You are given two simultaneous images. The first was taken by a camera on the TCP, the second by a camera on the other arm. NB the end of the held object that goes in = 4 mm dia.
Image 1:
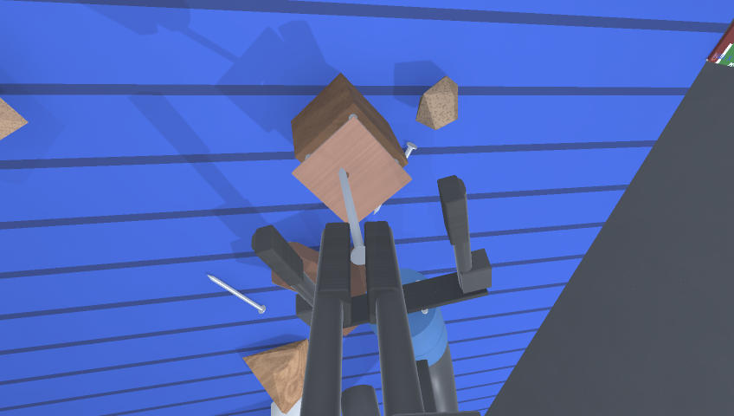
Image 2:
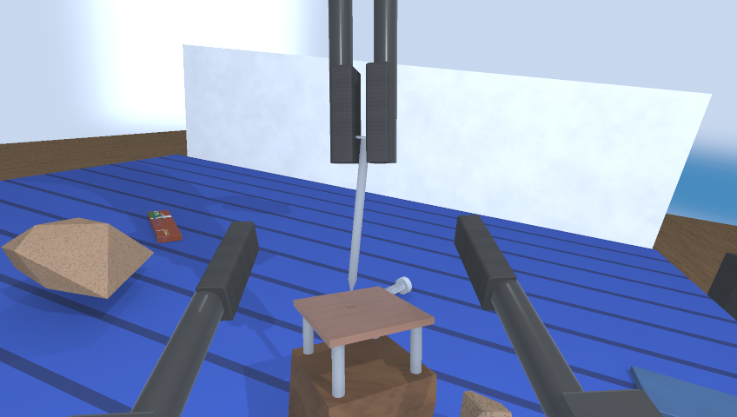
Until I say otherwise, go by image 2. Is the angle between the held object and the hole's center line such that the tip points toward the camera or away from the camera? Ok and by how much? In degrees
away, 8 deg
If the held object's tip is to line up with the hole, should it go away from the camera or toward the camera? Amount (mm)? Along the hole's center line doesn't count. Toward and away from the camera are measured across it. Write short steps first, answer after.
Image 2: tip at [351, 291], hole at [350, 306]
Image 1: tip at [341, 167], hole at [344, 175]
Let g be the gap along the axis, d the offset away from image 2's camera, and s the offset to the right in image 2
s ≈ 0.3 mm
In image 2 it looks 7.0 mm out along the axis: 0.94 g + 0.35 d = 7.0
In image 1 it looks -4.0 mm out along the axis: 0.4 g - 0.86 d - 0.33 s = -4.0
Solving: g = 4.9 mm, d = 6.8 mm
So: toward, 6.8 mm
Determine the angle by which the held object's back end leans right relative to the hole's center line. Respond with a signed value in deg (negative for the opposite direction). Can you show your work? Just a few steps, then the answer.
Tip at [351, 291]
50 mm back along its center line: [360, 188]
If it were straight, that would be at [350, 186]
The difference has a component of 10.0 px right
At about 2.19 px/mm, that's 10.0 / 2.19 = 4.6 mm
Its back end leans asin(4.6 / 50) = 5° that way, so its tip points left
So: 5
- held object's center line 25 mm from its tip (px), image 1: [346, 191]
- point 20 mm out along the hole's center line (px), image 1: [344, 190]
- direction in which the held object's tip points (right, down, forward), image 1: [-0.17, -0.56, 0.81]
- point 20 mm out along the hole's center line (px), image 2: [350, 263]
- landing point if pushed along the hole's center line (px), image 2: [351, 301]
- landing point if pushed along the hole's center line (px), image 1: [341, 164]
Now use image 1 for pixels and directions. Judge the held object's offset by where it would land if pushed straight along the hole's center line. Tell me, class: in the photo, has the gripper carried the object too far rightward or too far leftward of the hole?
It has carried it too far leftward.
